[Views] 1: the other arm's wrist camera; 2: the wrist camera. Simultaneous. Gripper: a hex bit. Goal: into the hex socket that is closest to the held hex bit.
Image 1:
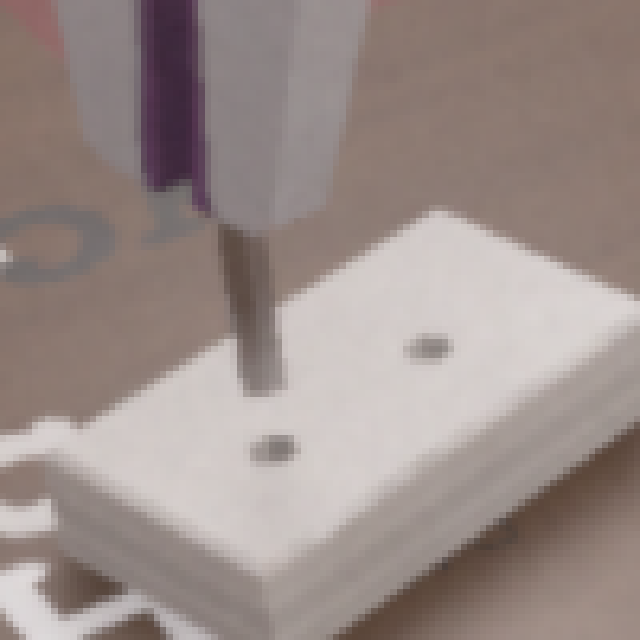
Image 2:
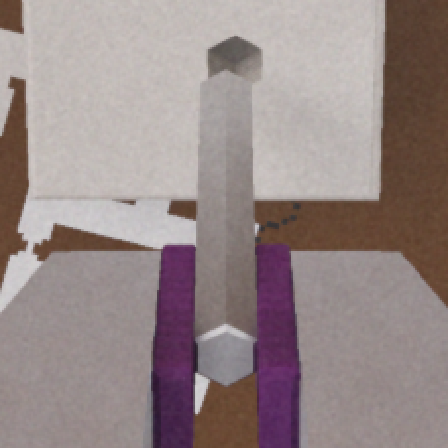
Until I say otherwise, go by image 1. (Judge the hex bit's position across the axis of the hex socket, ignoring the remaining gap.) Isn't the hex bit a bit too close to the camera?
No
